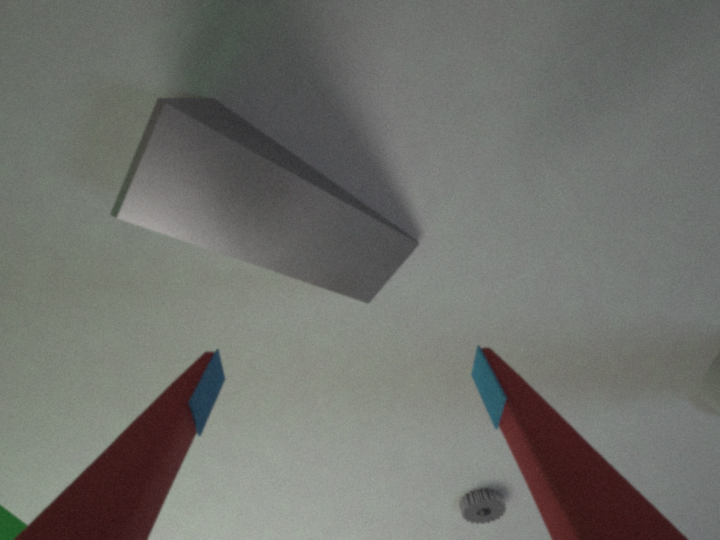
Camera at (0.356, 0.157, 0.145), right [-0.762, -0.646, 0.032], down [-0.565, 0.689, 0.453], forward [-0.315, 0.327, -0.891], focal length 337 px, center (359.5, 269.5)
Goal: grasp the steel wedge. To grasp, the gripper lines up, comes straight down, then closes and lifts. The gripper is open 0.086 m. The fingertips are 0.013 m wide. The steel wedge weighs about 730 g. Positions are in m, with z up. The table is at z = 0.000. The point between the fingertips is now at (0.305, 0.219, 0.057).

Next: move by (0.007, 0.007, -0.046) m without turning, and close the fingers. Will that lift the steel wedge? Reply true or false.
false

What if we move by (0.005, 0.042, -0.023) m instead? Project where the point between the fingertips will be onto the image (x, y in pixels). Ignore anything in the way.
(280, 376)

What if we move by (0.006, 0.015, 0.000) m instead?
(308, 380)

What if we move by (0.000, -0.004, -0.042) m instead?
(354, 291)
